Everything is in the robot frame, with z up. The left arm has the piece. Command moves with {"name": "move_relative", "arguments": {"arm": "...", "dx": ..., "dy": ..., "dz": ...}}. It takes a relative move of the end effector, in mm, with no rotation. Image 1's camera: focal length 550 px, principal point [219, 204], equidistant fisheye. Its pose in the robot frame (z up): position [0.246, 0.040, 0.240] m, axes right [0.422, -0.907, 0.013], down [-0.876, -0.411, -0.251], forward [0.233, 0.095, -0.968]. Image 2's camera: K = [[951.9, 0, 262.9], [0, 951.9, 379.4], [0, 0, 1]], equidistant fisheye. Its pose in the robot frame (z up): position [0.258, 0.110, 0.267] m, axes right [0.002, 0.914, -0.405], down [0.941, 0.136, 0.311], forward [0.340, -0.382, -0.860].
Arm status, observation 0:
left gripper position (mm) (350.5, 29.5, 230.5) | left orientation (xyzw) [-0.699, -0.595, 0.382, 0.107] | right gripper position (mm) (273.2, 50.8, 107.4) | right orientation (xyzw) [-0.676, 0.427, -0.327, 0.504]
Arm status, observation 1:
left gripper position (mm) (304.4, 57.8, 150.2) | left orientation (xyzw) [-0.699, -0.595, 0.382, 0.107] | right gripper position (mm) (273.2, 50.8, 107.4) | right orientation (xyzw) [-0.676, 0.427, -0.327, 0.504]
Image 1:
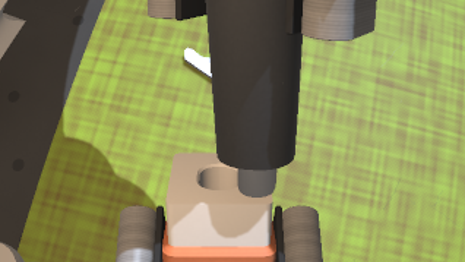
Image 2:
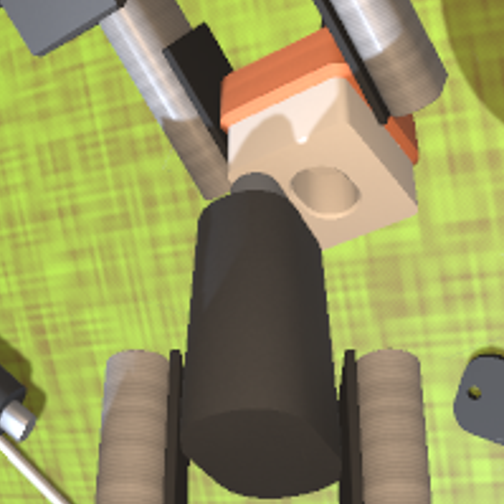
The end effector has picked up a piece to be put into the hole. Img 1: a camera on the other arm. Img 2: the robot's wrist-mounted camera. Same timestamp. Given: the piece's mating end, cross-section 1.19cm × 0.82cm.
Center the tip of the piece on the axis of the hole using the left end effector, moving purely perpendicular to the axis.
{"name": "move_relative", "arguments": {"arm": "left", "dx": 0.9, "dy": 9.6, "dz": -5.2}}
